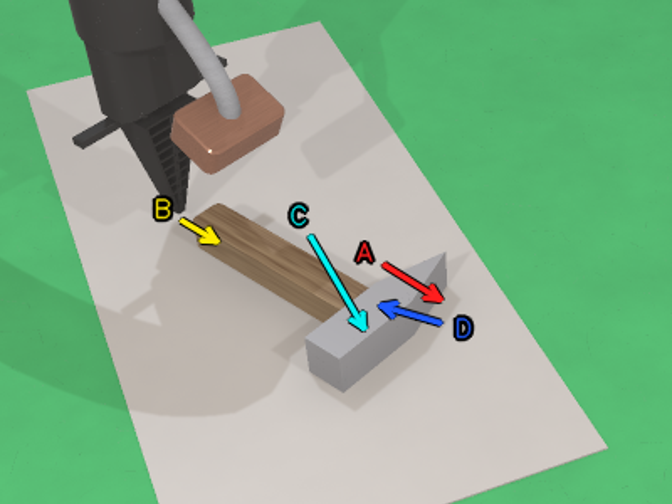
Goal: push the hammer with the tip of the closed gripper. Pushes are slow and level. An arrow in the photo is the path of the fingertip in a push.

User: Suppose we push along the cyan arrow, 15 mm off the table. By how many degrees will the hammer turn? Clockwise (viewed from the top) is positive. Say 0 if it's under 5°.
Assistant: -24
